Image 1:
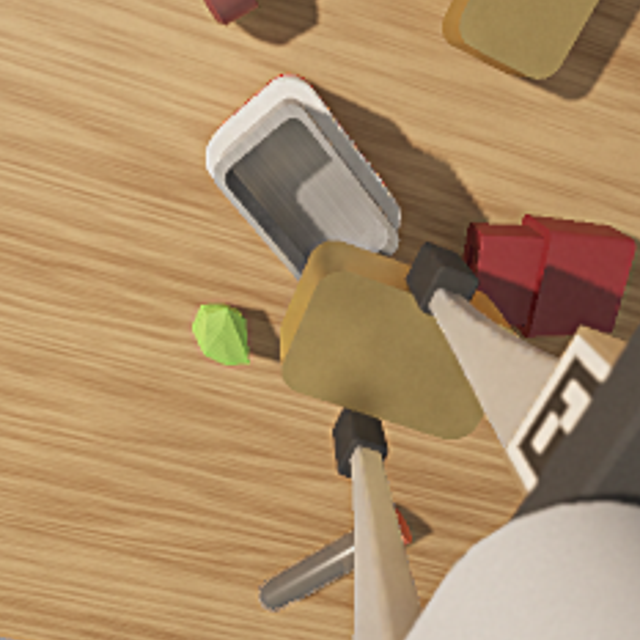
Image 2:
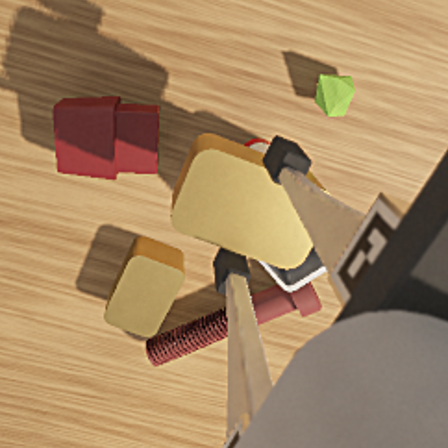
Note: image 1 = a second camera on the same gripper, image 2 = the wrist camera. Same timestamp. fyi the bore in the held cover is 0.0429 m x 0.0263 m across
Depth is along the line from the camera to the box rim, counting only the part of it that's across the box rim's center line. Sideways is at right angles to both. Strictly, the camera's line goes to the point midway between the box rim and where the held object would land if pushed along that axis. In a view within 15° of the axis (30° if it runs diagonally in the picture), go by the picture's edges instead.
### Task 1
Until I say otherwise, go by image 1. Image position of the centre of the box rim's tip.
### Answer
(307, 209)

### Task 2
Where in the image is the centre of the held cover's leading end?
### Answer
(385, 321)

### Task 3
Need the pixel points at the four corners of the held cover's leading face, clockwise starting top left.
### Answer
(319, 232), (501, 299), (444, 399), (273, 342)

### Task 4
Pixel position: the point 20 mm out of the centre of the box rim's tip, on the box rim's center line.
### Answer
(311, 232)

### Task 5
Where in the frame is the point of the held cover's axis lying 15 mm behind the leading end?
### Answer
(396, 351)

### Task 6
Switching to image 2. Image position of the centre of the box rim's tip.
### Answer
(285, 243)

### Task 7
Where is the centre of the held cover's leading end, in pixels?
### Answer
(243, 189)

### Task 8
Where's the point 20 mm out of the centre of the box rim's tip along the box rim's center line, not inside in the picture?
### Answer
(298, 272)

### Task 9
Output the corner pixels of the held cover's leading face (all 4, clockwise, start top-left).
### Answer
(198, 128), (321, 174), (284, 244), (167, 203)

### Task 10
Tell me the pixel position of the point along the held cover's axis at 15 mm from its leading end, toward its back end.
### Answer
(249, 206)

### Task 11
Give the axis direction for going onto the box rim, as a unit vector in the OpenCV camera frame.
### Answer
[0.00, -0.40, 0.92]

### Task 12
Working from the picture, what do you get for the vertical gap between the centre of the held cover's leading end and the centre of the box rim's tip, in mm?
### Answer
6 mm

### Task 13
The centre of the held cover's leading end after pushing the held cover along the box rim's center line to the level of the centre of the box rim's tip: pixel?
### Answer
(241, 182)

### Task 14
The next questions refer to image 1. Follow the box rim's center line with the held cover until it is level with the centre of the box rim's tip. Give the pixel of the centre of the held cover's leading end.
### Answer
(382, 311)

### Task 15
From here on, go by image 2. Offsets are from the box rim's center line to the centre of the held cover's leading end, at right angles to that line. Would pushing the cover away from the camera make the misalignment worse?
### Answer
No

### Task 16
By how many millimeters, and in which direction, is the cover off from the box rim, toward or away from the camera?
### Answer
31 mm toward the camera

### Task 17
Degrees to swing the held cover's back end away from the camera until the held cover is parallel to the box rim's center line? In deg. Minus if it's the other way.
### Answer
+2

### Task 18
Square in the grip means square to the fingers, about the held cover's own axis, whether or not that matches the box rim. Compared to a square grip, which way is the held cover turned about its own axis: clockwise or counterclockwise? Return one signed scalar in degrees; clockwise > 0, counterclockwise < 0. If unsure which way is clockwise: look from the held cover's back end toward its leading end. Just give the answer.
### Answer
0

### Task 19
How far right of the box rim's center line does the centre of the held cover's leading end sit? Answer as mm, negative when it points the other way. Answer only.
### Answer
-7

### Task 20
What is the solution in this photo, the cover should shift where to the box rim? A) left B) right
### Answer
B

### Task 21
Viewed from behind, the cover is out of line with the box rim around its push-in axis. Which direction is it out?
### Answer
Counterclockwise
